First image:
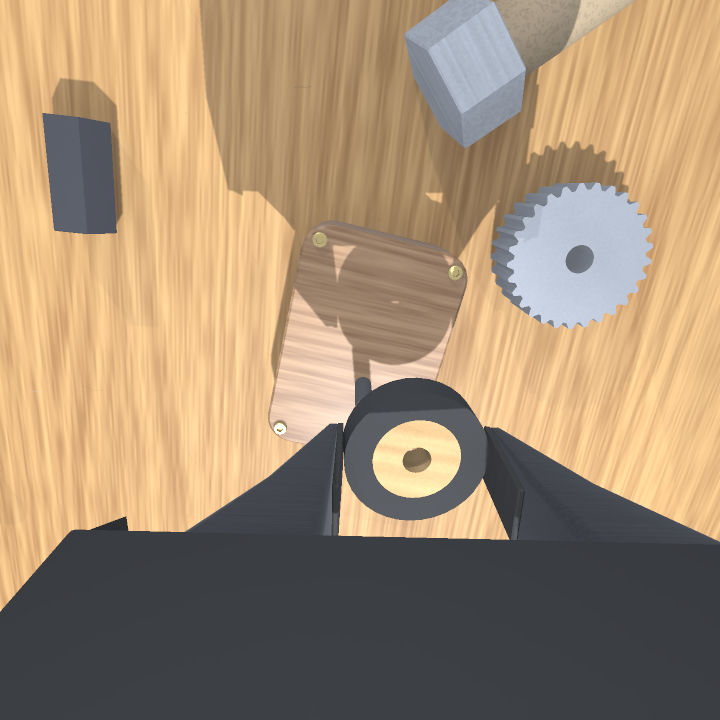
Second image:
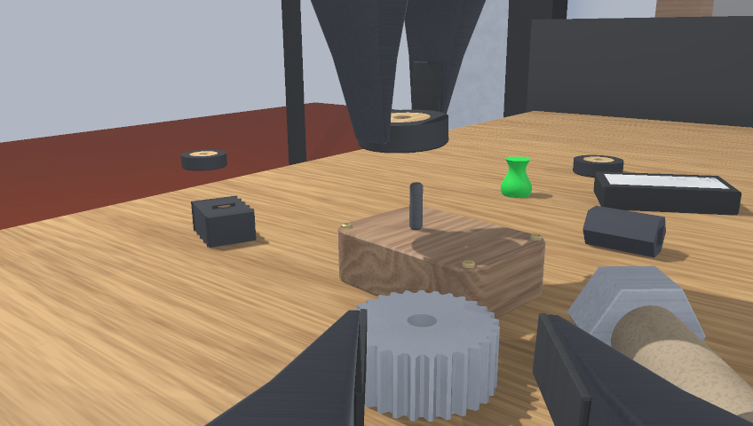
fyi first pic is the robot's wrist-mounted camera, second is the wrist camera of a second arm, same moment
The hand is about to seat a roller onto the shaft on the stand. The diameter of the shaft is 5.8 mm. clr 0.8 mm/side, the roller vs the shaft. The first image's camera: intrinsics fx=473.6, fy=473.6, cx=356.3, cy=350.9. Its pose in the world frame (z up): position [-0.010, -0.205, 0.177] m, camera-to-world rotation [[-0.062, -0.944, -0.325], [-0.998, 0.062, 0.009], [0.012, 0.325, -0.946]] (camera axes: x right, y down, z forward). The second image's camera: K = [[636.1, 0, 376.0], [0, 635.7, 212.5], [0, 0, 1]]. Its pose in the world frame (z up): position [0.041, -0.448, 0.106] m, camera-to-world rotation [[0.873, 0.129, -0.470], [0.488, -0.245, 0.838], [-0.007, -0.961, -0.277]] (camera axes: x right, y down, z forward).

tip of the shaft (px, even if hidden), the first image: [364, 409]
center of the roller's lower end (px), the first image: [409, 438]
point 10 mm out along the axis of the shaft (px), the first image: [365, 424]
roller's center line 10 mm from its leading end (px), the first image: [416, 458]
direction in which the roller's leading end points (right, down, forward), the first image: [-0.06, -0.33, 0.94]
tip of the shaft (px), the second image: [416, 183]
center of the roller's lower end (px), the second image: [403, 143]
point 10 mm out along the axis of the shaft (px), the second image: [416, 160]
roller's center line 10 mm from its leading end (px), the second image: [402, 119]
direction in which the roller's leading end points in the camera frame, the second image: [0.04, 0.95, 0.32]
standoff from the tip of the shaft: 19 mm
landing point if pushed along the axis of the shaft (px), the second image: [402, 188]
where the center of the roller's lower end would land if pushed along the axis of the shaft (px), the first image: [402, 408]
